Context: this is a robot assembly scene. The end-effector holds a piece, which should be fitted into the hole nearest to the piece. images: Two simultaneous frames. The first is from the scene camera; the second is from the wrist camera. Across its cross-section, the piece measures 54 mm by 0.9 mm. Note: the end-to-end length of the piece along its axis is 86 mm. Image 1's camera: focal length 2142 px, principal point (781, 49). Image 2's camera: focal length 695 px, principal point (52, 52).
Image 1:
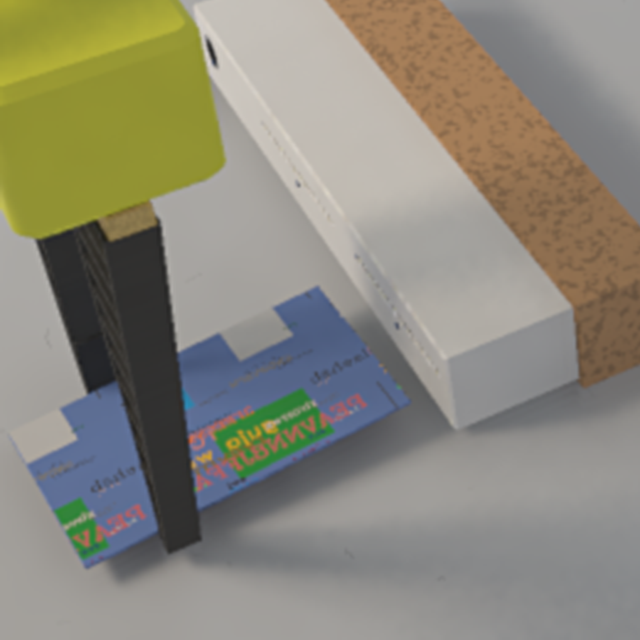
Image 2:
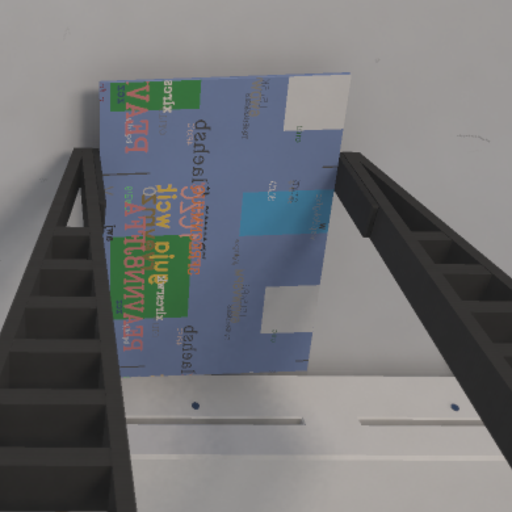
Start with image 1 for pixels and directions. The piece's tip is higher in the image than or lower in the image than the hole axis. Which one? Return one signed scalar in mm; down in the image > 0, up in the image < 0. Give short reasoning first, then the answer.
Tip at (363, 342), hole at (396, 314)
Gap along the axis ≈ 9.3 mm
Pushed straight in, it lands at (396, 329)
Its miss has a component of 14.4 px down in the image
Scale that way ≈ 3.83 px/mm
Offset = 14.4 / 3.83 = 3.8 mm
Final answer: +3.8
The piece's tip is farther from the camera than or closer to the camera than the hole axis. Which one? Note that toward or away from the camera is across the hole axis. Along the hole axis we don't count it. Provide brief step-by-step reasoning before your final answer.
Image 1: tip at (363, 342), hole at (396, 314)
Image 2: tip at (203, 373), hole at (198, 420)
Let g be the gap along the axis, d the offset away from image 1's camera, and s the offset downward in image 1
s ≈ 3.8 mm
In image 1 it looks 10.4 mm out along the axis: 0.97 g + 0.23 d = 10.4
In image 2 it looks 11.1 mm out along the axis: 0.62 g + 0.7 d + 0.35 s = 11.1
Solving: g = 9.4 mm, d = 5.6 mm
Final answer: farther
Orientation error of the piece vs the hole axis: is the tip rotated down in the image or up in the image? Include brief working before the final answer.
Tip at (363, 342)
50 mm back along its center line: (183, 430)
If it were straight, that would be at (177, 416)
The difference has a component of 15.6 px down in the image
At about 4.0 px/mm, that's 15.6 / 4.0 = 3.9 mm
Its rear end leans asin(3.9 / 50) = 4° that way, so its tip points up in the image
Final answer: up
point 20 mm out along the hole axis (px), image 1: (323, 342)
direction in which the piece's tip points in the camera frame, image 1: [0.81, -0.38, 0.44]
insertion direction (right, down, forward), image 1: [0.85, -0.31, 0.43]
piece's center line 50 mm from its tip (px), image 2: (215, 216)
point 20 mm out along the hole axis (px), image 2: (208, 366)
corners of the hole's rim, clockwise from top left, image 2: (96, 416), (299, 417), (301, 423), (96, 422)
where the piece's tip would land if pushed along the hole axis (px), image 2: (199, 397)
